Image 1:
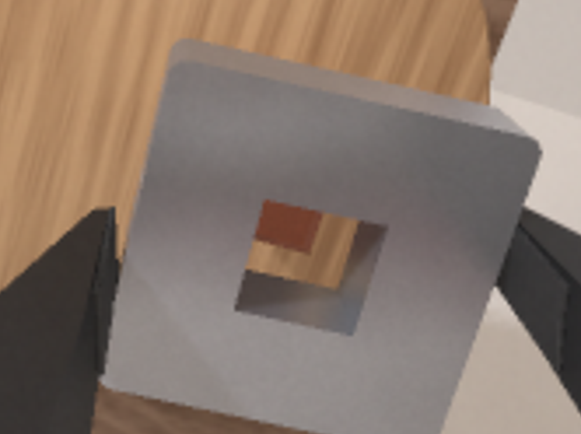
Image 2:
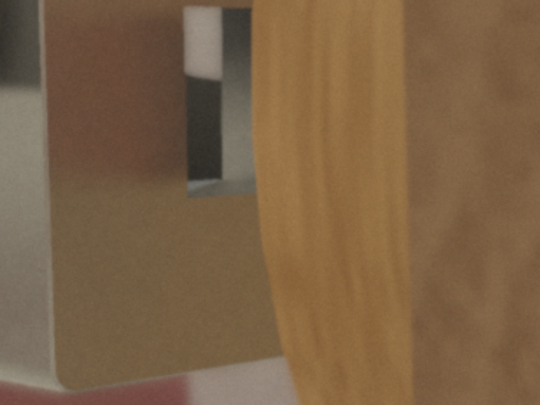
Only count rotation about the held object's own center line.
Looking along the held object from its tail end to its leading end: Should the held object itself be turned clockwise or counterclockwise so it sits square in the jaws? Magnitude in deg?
counterclockwise, 15°
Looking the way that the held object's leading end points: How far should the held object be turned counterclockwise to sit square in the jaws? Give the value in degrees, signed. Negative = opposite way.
15
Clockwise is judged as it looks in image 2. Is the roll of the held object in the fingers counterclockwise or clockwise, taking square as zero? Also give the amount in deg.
counterclockwise, 15°
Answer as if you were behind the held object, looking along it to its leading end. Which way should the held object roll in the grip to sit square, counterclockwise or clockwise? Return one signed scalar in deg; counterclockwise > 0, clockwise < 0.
15
